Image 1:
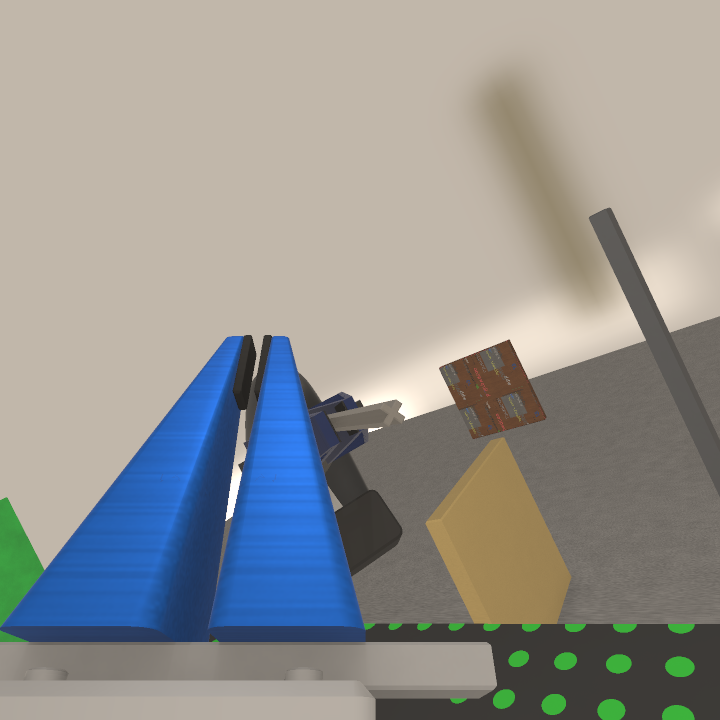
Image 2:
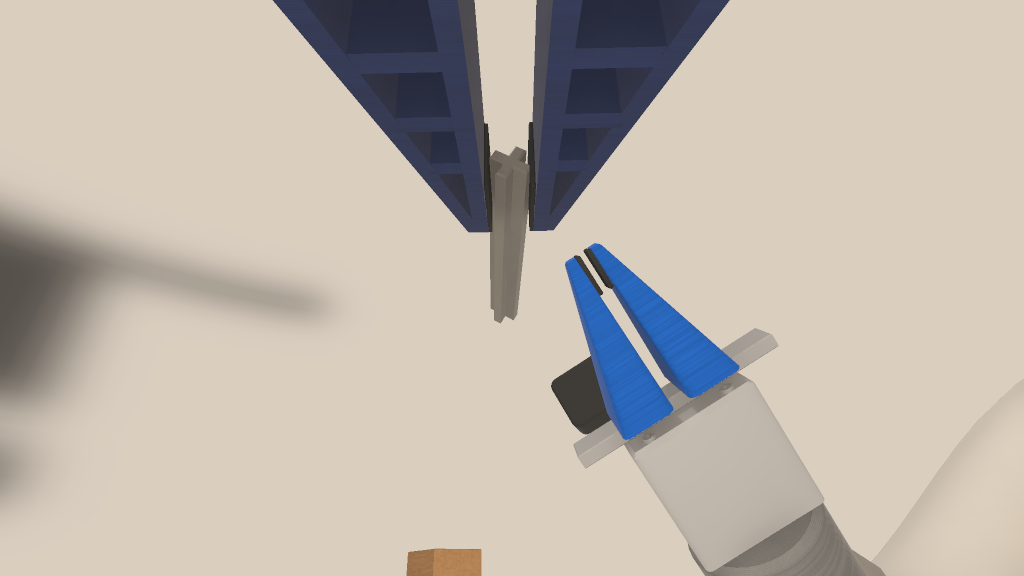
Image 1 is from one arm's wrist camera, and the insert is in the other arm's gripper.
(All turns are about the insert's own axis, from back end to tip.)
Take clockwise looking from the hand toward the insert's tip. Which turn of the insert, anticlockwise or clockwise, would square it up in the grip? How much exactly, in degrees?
anticlockwise, 30°
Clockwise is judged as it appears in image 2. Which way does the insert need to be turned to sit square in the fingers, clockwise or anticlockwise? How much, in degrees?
anticlockwise, 30°
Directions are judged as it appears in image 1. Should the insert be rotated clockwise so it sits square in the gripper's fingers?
yes
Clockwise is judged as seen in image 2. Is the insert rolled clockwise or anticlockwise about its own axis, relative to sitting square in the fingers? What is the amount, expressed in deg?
clockwise, 30°
